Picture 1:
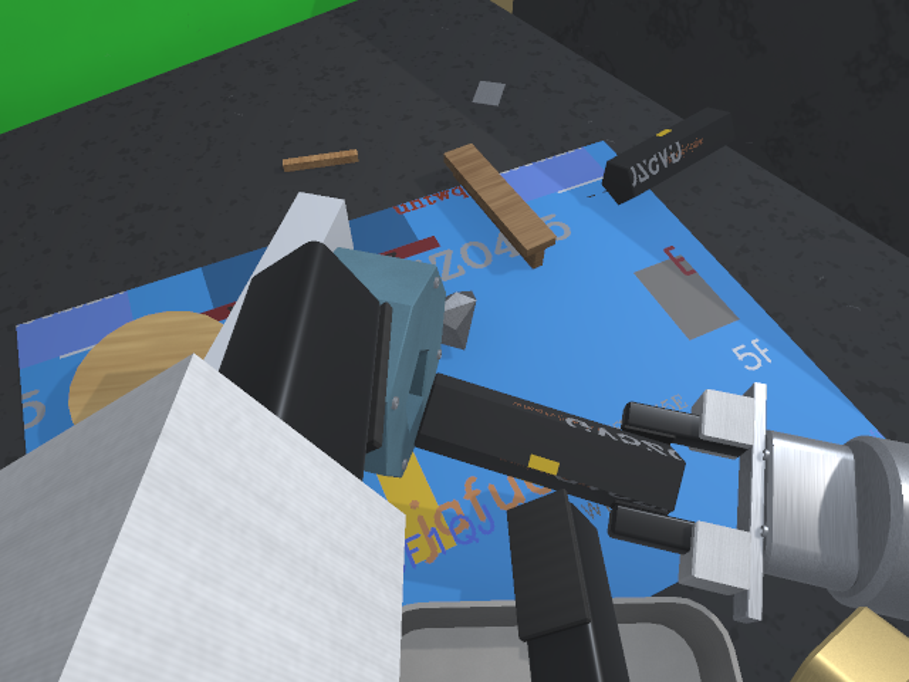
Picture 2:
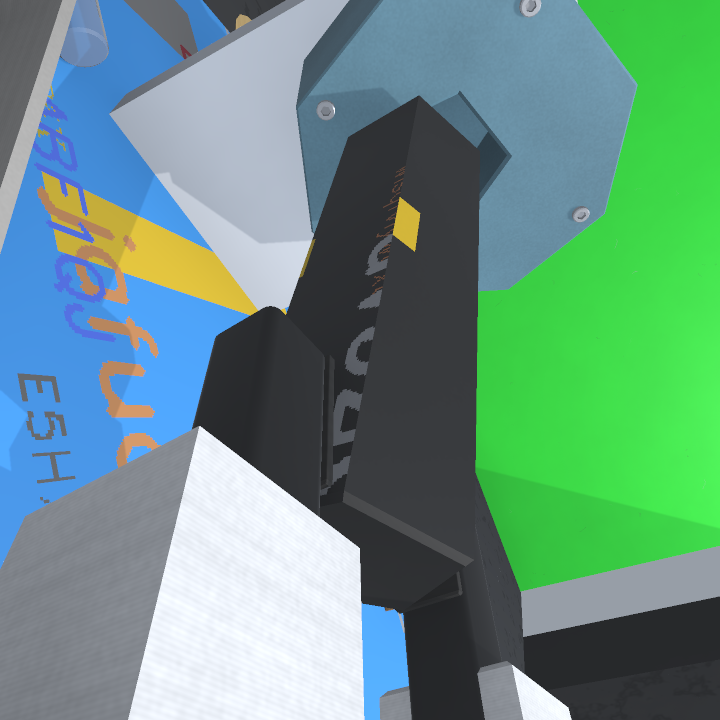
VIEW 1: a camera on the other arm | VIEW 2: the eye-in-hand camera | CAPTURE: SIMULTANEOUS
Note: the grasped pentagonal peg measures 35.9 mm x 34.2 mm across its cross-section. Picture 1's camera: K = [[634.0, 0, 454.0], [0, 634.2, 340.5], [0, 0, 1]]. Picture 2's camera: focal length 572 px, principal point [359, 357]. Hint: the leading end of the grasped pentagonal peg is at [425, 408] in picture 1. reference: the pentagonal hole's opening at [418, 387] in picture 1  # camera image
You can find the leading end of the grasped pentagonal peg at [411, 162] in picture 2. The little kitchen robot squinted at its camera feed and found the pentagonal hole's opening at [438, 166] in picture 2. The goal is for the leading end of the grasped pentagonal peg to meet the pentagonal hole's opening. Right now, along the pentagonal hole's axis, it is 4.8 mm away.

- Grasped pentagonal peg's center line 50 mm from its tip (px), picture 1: [529, 441]
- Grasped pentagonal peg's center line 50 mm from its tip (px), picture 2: [391, 273]
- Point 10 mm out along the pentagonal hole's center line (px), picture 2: [442, 181]
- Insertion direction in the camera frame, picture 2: [-0.02, -0.67, 0.74]
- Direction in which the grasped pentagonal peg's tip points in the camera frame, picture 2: [0.15, -0.72, 0.67]
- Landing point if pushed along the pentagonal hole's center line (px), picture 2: [410, 155]
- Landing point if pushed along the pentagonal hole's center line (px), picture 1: [414, 406]
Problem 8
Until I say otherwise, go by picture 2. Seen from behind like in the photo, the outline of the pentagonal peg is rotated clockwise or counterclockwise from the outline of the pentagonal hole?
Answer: counterclockwise
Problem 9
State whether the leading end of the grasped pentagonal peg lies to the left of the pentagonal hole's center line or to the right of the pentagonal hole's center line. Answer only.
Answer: Left
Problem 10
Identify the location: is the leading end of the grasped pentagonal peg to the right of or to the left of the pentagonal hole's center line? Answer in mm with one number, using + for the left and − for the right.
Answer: 6.9
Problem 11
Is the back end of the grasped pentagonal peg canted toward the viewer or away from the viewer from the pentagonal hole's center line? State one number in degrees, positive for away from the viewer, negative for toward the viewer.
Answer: 1.7
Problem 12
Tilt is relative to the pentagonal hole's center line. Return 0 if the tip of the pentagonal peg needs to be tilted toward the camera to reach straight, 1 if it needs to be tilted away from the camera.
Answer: 1
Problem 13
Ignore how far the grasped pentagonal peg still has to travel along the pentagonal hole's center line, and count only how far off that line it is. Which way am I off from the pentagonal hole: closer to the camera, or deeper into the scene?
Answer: Closer to the camera.
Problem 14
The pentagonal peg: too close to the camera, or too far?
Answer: Too close
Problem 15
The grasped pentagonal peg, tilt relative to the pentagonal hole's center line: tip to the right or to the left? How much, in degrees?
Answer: Right, 11.0 degrees
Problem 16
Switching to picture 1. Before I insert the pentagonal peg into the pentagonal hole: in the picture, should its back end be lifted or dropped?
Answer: Lifted
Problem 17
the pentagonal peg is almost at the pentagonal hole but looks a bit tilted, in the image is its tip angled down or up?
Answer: its tip is angled up.
